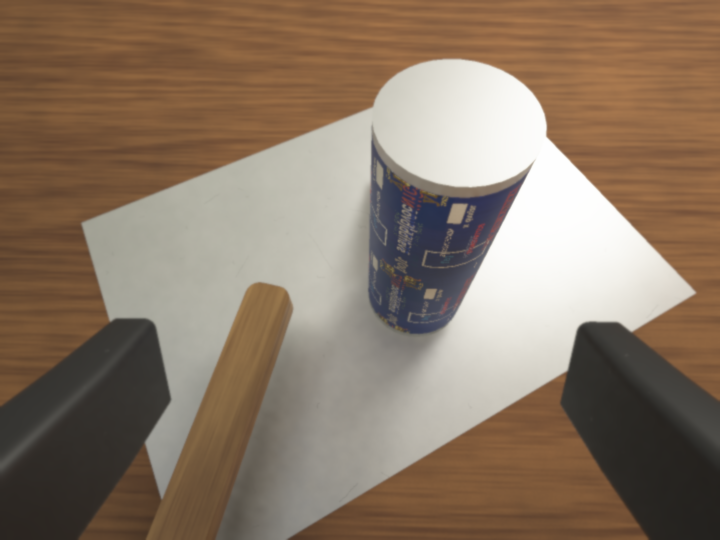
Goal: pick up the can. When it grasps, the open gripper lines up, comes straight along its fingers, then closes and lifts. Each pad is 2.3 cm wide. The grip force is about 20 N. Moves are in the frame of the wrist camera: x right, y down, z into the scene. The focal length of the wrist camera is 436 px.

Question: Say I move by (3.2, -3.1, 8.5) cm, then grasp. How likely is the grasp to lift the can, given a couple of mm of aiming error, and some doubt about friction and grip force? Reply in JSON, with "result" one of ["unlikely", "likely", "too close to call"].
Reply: {"result": "likely"}

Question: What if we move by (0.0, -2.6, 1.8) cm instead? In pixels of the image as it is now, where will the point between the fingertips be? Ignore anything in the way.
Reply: (364, 248)

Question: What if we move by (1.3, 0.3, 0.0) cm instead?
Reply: (422, 380)
